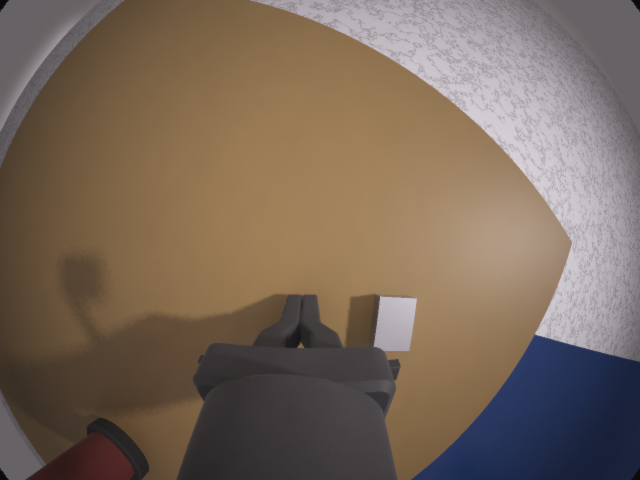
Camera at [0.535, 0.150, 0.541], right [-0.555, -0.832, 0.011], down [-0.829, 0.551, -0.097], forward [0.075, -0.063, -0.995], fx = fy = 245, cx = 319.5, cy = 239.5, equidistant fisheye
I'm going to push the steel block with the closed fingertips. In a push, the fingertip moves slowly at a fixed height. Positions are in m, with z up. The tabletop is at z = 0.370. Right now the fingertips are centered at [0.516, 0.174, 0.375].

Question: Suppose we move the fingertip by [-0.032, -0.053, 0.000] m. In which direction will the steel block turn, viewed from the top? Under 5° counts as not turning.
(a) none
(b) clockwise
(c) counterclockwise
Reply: b

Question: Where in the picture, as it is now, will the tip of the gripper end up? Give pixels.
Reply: [391, 300]

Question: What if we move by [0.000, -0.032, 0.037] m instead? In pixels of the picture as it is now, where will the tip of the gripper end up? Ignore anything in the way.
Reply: [349, 284]

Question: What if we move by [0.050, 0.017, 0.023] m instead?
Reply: [232, 256]

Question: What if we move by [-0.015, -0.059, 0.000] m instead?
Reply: [385, 275]
